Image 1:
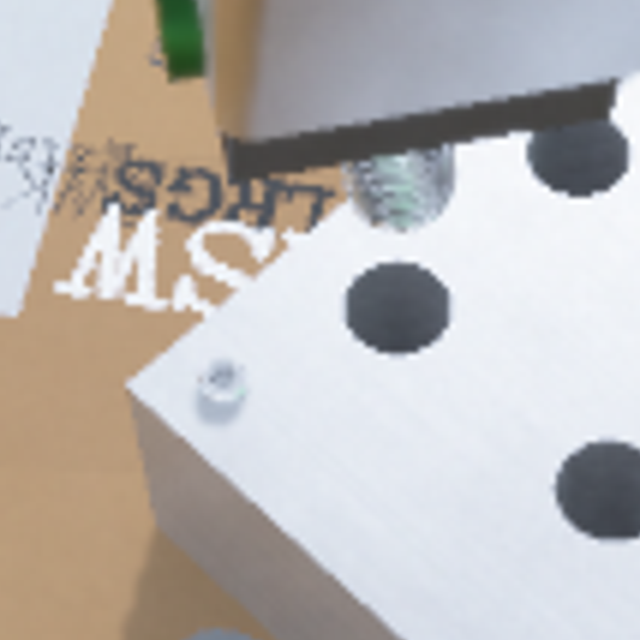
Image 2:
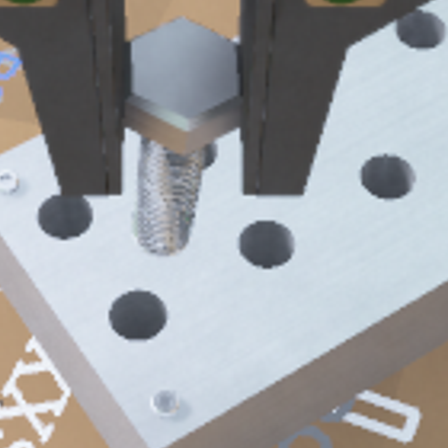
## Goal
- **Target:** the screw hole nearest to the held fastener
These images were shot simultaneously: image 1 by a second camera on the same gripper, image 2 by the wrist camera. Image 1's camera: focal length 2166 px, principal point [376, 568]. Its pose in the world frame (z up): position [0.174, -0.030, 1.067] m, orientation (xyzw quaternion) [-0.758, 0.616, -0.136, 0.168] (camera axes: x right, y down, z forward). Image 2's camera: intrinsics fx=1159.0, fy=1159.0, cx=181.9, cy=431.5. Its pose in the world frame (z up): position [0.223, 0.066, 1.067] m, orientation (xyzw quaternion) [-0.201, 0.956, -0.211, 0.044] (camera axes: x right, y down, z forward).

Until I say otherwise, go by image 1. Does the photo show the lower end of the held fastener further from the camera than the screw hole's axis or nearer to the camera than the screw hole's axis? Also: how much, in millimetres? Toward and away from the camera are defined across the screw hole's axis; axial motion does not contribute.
nearer, 3.9 mm
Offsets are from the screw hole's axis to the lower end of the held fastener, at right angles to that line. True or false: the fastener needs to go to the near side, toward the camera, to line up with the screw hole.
False
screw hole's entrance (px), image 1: [397, 307]
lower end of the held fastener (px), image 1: [400, 184]
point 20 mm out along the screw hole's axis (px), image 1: [400, 160]
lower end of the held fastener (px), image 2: [161, 232]
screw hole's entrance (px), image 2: [138, 315]
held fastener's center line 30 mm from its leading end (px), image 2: [181, 92]
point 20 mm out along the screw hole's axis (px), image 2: [133, 238]
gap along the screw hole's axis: 22.6 mm
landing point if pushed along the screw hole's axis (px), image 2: [163, 320]
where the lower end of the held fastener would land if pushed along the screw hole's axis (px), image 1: [398, 349]
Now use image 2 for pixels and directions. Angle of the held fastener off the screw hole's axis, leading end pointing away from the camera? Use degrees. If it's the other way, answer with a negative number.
6
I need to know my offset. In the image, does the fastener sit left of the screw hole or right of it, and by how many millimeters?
Right of it, 3.8 mm
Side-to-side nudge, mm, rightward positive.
-3.8 mm
